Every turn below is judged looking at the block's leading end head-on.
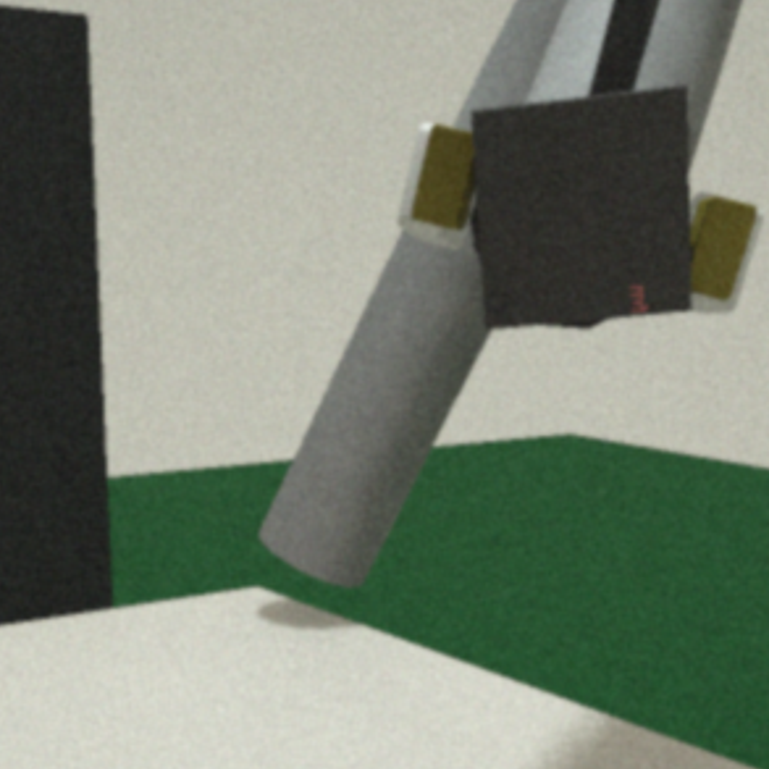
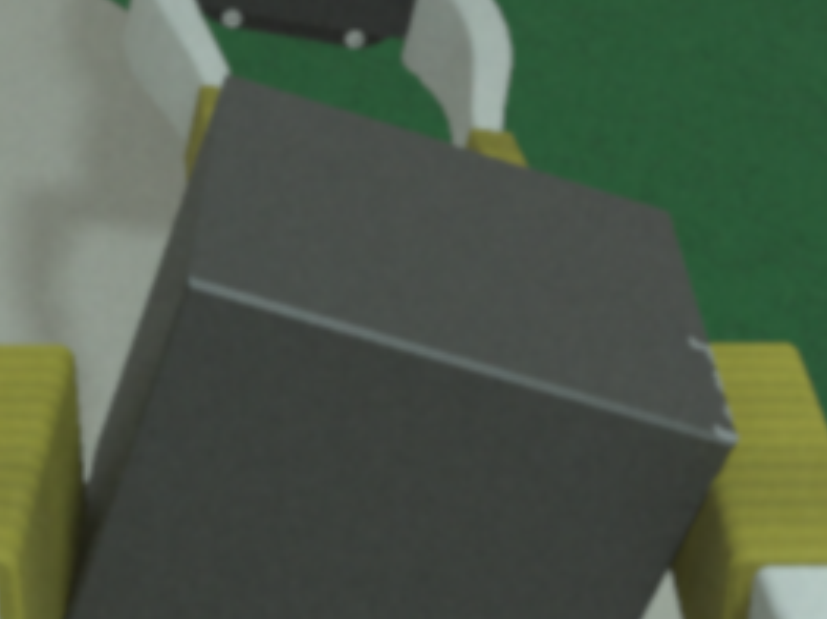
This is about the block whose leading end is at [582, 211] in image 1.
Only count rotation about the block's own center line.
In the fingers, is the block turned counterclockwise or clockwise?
Counterclockwise
